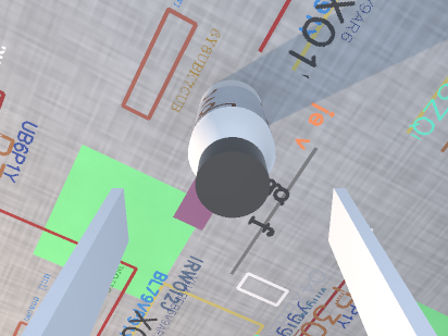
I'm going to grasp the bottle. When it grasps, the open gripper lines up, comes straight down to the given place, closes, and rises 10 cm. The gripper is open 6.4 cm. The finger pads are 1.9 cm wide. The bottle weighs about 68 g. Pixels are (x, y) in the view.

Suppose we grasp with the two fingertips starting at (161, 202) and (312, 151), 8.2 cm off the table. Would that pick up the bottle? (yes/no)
yes
